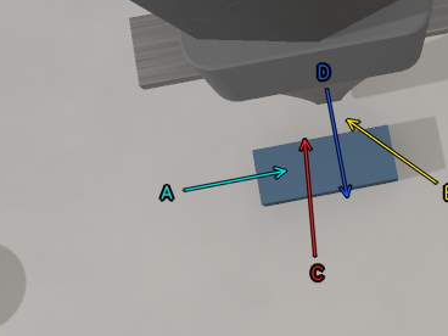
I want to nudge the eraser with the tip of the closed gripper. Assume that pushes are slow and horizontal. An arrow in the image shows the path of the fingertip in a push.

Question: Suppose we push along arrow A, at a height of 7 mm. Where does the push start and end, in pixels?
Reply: From (184, 190) to (285, 170)

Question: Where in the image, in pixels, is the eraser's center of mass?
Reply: (325, 166)

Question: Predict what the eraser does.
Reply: It slides along with almost no turn.
